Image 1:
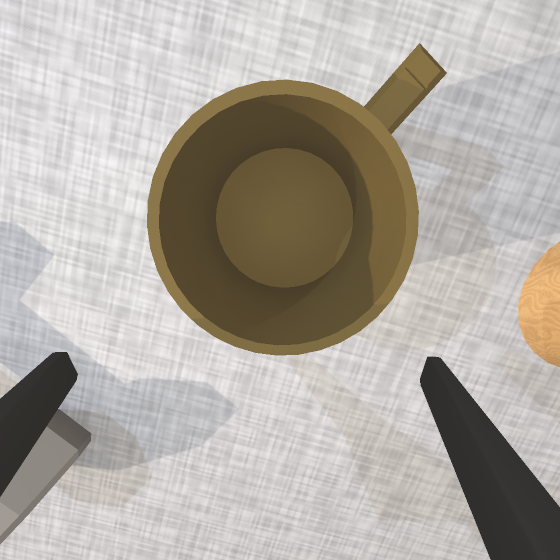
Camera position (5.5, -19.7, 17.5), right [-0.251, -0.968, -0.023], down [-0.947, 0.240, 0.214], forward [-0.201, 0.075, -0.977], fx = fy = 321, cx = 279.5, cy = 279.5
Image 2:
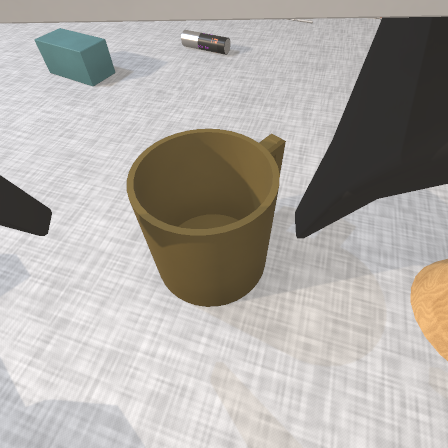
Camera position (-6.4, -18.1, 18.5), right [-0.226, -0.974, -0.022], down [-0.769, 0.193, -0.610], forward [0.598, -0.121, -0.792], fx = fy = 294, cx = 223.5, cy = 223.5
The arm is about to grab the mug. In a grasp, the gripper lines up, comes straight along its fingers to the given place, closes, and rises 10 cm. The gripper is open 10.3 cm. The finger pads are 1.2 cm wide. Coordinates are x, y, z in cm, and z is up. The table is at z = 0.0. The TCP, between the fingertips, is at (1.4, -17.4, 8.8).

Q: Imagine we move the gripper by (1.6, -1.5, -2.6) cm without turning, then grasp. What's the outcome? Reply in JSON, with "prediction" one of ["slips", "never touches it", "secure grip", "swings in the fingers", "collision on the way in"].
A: {"prediction": "secure grip"}

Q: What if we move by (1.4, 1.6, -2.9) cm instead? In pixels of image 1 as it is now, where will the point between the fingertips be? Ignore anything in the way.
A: (205, 305)

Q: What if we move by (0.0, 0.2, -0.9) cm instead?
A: (243, 354)

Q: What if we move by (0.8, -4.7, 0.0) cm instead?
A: (399, 302)

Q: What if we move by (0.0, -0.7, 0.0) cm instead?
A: (269, 360)

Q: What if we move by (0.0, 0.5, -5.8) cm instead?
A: (250, 310)

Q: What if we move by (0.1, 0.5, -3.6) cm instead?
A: (245, 324)

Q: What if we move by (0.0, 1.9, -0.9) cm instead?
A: (194, 365)
